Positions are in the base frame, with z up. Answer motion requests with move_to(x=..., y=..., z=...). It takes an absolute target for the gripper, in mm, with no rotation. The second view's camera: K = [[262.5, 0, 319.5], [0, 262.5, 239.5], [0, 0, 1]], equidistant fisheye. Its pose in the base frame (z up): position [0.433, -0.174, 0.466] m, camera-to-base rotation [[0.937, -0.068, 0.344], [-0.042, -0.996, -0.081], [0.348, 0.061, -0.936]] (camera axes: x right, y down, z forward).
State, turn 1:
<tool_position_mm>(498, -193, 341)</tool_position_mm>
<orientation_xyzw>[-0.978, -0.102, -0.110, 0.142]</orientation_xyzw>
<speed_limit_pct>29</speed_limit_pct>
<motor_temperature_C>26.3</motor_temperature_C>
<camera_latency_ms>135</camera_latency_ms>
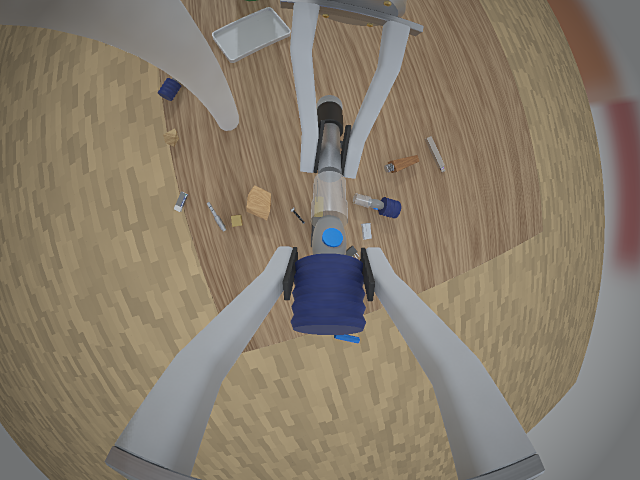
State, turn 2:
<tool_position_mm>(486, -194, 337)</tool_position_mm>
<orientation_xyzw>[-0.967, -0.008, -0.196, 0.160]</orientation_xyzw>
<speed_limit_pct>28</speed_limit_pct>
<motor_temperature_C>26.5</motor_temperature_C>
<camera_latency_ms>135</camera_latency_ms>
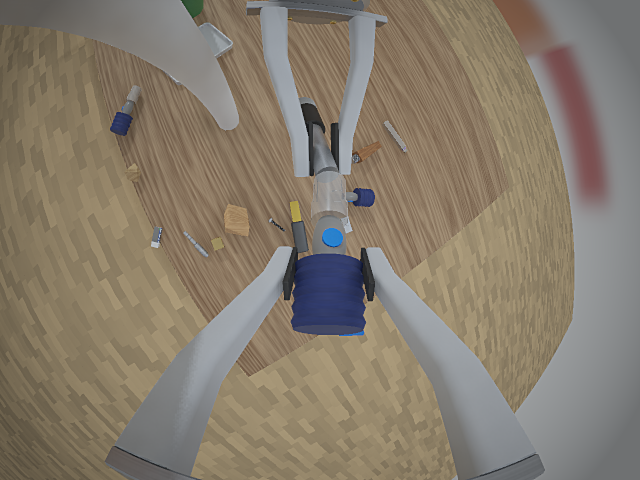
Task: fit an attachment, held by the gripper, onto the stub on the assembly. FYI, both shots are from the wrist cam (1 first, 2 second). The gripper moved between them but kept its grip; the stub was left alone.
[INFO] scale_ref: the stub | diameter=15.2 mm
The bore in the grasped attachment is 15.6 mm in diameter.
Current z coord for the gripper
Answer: 337 mm

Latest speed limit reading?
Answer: 28%

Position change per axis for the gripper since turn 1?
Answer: (-12, -1, -4)
